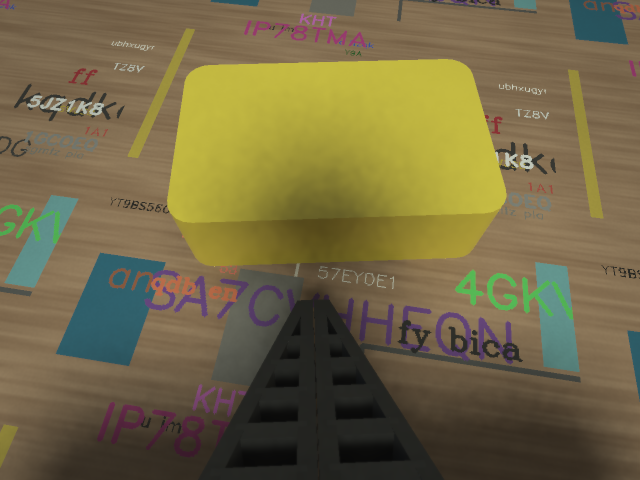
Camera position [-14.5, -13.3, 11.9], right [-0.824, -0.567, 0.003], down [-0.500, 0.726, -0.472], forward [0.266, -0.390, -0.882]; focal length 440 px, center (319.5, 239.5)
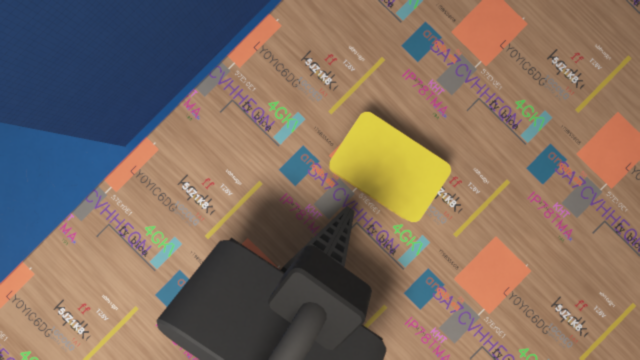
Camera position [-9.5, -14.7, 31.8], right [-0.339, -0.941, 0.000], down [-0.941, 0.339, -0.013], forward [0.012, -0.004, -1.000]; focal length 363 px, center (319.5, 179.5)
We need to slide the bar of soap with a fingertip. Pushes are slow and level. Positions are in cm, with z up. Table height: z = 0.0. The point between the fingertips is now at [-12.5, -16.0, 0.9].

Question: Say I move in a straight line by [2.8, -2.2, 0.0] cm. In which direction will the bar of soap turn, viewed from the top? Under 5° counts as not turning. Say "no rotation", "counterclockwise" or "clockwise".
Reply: clockwise
